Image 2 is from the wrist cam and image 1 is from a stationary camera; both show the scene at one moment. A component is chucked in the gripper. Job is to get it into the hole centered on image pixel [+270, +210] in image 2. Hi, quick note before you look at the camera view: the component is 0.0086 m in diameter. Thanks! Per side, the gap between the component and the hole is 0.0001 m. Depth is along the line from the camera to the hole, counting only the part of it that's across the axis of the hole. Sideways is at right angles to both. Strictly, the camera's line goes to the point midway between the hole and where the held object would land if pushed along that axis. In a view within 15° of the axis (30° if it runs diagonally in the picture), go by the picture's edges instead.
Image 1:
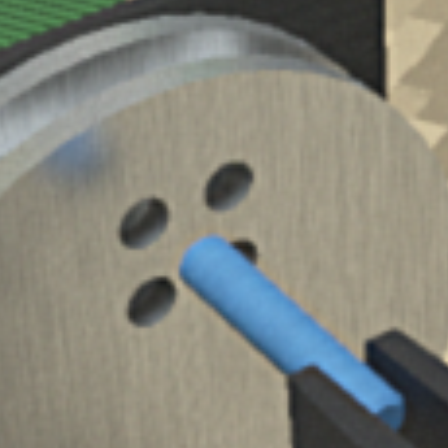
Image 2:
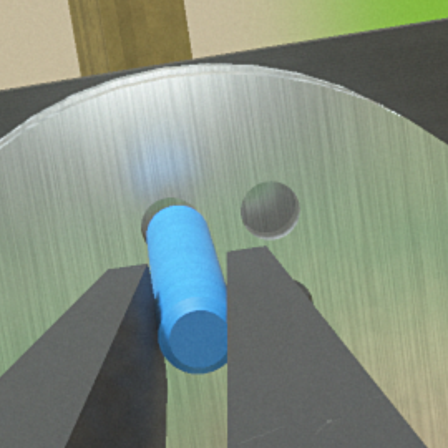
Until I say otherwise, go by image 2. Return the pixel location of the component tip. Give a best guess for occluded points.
x=177, y=234

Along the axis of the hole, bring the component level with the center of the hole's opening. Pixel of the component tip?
x=173, y=215

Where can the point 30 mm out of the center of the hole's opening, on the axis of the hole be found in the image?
x=297, y=254

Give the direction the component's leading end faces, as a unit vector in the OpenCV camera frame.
[-0.06, -0.25, 0.97]

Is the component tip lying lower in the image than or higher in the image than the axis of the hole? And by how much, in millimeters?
Lower, 1 mm

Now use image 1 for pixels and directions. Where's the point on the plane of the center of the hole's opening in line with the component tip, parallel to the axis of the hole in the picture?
x=147, y=212

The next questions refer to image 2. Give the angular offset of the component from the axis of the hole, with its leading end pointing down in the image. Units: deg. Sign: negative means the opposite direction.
-3

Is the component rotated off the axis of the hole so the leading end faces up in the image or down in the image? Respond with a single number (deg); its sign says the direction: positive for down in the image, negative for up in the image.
-3

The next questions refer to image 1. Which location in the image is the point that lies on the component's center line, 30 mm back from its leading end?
x=321, y=366

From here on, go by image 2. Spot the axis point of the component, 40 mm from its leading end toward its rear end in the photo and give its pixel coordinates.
x=196, y=324

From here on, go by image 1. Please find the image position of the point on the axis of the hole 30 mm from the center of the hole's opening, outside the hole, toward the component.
x=345, y=281

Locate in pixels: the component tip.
x=200, y=257

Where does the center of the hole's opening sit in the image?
x=228, y=186

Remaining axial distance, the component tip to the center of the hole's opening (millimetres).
14 mm
